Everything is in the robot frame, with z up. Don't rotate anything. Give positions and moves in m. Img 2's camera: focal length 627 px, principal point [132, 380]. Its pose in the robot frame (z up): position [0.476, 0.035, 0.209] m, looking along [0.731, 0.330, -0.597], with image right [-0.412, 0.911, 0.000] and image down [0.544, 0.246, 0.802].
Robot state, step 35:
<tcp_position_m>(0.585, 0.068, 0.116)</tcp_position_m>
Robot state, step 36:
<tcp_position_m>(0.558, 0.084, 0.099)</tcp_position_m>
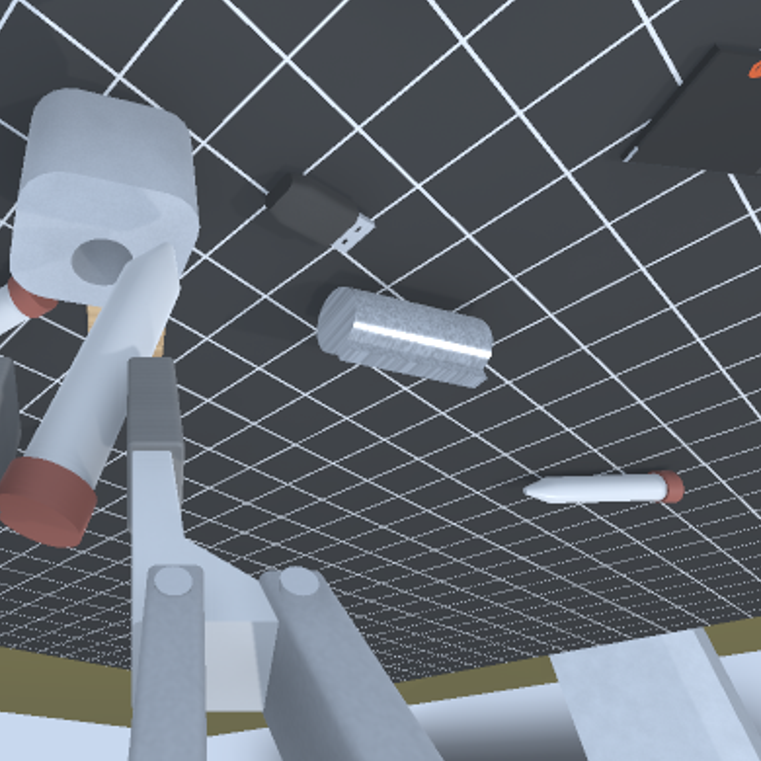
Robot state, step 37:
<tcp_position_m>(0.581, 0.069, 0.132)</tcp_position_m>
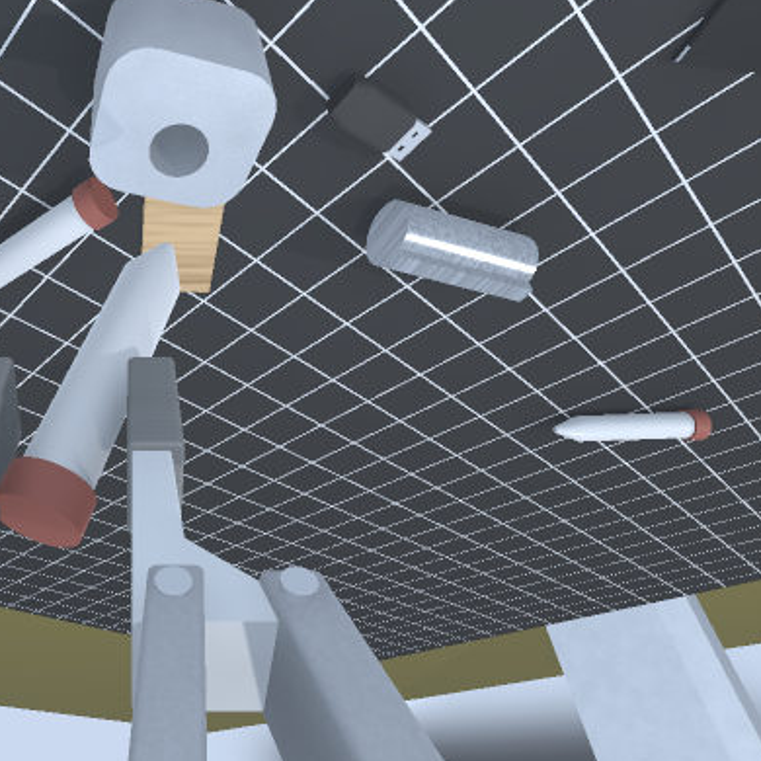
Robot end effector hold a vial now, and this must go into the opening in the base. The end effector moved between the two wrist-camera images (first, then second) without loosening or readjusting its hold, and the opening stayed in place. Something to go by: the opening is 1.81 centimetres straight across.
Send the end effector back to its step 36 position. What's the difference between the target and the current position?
(-0.023, 0.015, -0.033)

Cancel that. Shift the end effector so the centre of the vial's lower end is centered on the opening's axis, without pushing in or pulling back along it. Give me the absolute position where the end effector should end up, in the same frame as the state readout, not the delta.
(0.580, 0.074, 0.132)
